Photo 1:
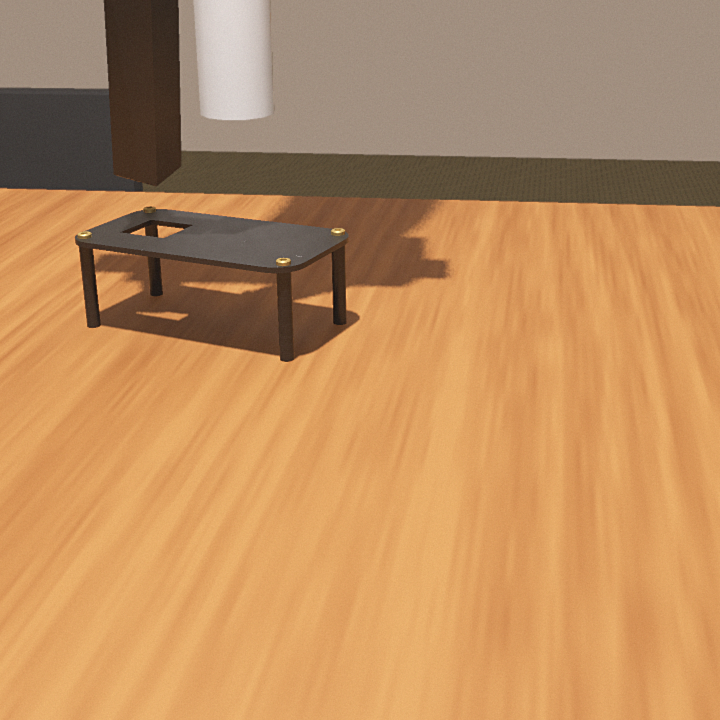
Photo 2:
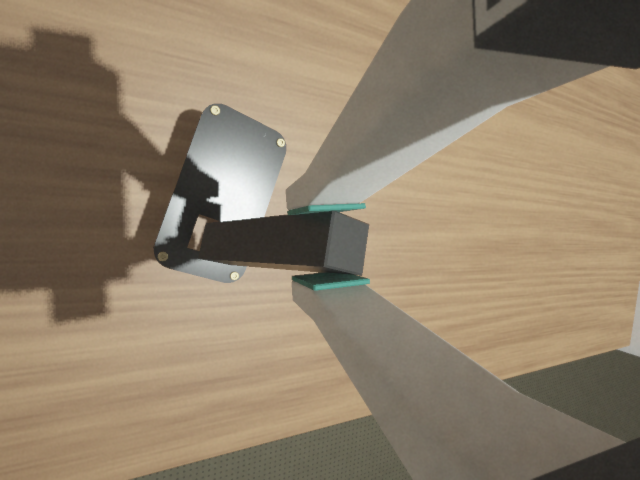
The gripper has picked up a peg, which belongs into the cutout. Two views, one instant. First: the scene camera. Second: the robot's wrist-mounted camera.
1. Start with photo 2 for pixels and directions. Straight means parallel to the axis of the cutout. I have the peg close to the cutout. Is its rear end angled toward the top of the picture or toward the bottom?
Top
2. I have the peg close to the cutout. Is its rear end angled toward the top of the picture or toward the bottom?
Top
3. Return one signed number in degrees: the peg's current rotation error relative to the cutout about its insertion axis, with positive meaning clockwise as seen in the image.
-4
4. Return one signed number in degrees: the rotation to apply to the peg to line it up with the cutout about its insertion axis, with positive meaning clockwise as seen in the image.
4
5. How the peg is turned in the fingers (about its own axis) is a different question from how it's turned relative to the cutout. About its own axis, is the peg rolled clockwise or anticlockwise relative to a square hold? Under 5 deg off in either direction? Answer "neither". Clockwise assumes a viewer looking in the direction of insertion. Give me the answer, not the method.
clockwise
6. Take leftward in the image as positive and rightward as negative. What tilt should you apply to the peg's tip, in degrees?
-14°
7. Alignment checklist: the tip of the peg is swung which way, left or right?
left
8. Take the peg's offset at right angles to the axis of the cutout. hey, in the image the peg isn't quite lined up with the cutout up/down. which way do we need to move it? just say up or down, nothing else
up
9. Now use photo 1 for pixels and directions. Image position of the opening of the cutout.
(157, 228)
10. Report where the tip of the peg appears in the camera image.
(148, 171)
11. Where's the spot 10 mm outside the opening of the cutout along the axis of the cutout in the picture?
(154, 201)
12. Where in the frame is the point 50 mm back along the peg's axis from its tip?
(143, 38)
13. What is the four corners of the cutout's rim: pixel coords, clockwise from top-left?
(119, 232), (150, 219), (193, 224), (163, 238)
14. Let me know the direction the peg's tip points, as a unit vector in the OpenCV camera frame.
[-0.07, 0.80, 0.59]
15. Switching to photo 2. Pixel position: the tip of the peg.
(217, 244)
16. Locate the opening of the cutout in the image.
(210, 236)
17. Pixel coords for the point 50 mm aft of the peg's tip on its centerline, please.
(275, 244)
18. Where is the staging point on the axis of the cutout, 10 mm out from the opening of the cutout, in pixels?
(214, 238)
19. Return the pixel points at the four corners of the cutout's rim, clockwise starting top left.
(199, 214), (232, 225), (221, 257), (187, 247)
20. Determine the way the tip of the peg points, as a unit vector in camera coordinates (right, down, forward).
[-0.67, 0.01, 0.74]
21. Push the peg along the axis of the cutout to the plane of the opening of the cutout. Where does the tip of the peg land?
(209, 239)
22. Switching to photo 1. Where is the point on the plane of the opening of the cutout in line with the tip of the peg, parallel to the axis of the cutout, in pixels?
(152, 228)
